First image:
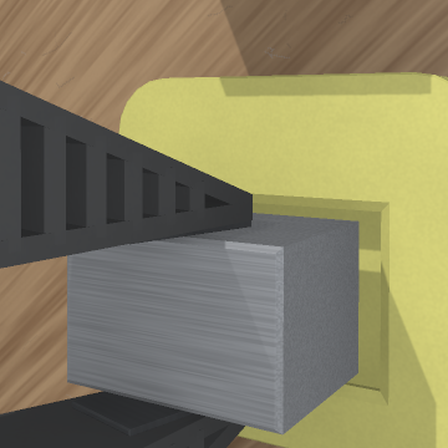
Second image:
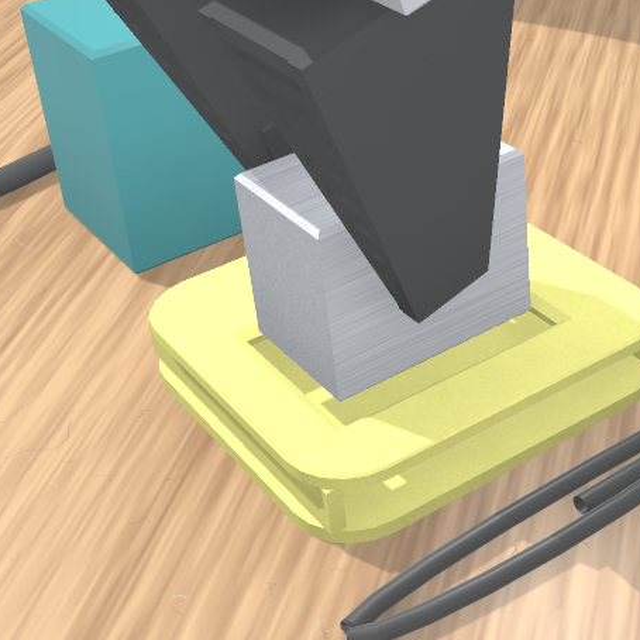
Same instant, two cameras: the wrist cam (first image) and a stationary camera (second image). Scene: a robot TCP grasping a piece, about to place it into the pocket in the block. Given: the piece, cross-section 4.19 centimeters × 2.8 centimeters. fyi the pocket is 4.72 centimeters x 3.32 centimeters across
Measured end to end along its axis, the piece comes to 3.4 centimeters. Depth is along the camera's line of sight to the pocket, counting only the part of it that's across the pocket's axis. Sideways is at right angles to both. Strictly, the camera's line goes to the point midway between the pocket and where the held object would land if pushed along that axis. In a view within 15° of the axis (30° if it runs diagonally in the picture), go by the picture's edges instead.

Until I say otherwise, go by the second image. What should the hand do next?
It's lined up and straight, so slide it straight in.
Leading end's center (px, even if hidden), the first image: (258, 282)
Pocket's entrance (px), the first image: (262, 287)
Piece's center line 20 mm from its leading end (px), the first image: (207, 303)
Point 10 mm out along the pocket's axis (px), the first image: (238, 298)
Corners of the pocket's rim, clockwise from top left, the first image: (163, 197), (378, 212), (377, 393), (163, 351)
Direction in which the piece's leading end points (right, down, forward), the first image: [0.53, -0.01, 0.85]
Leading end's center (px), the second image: (394, 324)
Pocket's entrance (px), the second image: (400, 326)
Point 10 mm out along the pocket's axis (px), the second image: (396, 281)
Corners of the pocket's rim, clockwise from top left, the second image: (245, 335), (449, 247), (557, 317), (341, 421)
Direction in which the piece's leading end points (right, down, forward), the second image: [0.09, 0.86, 0.50]
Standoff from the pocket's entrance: 0.3 mm
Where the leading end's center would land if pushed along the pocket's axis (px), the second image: (394, 325)
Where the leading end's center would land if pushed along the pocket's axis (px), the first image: (259, 282)
